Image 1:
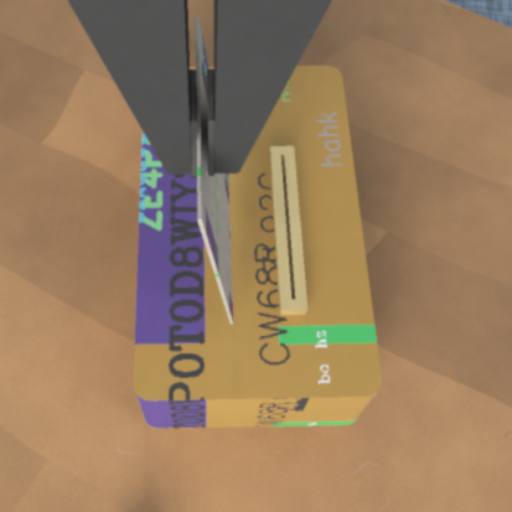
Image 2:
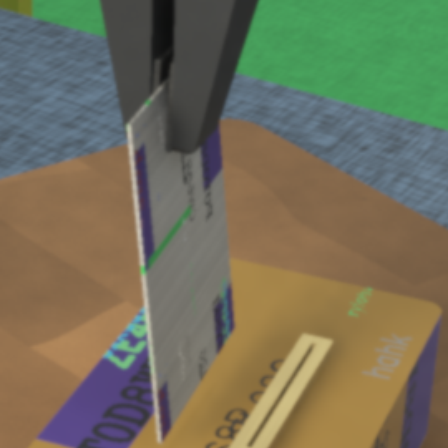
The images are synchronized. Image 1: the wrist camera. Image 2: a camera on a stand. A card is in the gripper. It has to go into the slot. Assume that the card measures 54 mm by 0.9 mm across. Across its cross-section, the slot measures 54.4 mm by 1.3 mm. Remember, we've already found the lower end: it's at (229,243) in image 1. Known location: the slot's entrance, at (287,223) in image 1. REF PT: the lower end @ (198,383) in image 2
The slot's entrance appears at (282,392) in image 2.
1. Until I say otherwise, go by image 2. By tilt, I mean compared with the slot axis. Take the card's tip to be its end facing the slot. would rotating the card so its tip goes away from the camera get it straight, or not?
no
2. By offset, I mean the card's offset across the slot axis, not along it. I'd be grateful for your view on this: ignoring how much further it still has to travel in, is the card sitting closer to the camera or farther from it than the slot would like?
closer
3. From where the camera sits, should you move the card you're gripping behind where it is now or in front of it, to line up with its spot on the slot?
Behind
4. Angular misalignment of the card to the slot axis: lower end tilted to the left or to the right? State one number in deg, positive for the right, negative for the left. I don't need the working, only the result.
7
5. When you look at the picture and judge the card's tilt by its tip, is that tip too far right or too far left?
The tip is too far right.
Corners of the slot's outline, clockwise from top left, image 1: (281,157), (284,157), (295,296), (291,296)
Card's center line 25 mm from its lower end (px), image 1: (222,214)
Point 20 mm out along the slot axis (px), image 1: (293,194)
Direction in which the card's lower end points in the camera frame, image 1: [0.09, 0.44, 0.89]
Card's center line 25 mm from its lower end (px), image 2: (190,298)
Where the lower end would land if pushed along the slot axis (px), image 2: (197,390)
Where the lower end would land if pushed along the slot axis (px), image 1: (229,246)
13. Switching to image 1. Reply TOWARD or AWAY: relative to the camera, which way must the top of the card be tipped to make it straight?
AWAY
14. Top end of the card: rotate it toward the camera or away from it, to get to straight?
Away
